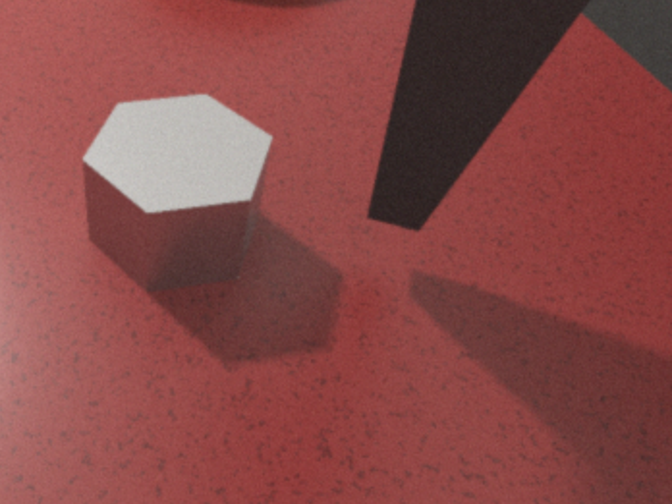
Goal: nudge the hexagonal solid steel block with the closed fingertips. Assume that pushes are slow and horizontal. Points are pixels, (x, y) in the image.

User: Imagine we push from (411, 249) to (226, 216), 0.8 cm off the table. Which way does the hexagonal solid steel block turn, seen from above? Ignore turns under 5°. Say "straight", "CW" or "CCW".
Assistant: straight
